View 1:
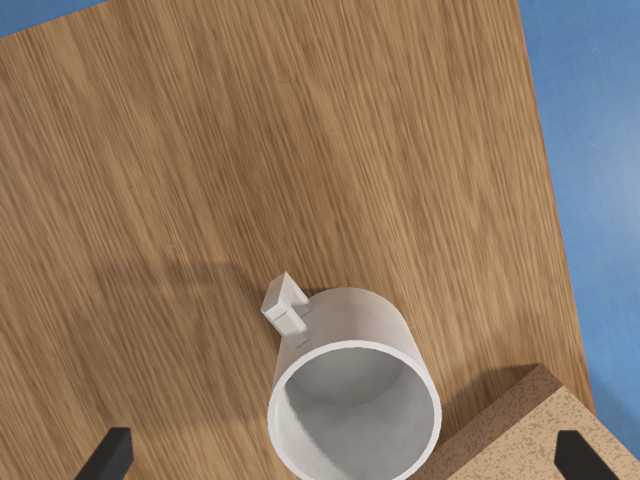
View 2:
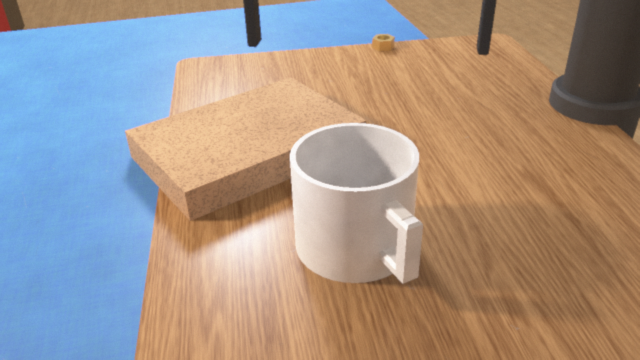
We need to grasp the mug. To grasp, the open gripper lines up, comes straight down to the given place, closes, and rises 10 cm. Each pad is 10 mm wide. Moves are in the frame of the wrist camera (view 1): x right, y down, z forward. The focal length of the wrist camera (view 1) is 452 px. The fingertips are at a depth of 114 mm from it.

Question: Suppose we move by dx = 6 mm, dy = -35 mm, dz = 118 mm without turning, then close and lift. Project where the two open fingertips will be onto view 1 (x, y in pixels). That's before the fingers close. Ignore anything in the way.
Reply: (240, 272) and (446, 273)

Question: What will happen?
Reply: The fingers miss it, and close on air.

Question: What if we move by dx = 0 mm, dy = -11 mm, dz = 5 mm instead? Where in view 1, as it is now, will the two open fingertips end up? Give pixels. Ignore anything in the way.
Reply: (142, 391) and (543, 394)

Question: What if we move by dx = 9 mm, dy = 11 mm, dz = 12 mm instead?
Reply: (185, 461) and (565, 464)

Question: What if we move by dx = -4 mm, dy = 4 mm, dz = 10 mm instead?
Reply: (134, 442) and (520, 444)

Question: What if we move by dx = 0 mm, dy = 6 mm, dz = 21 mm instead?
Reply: (162, 429) and (516, 431)

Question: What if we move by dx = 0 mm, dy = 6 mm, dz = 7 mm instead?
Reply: (145, 453) and (539, 456)

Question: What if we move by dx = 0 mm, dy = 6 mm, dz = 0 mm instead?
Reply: (134, 467) and (553, 470)
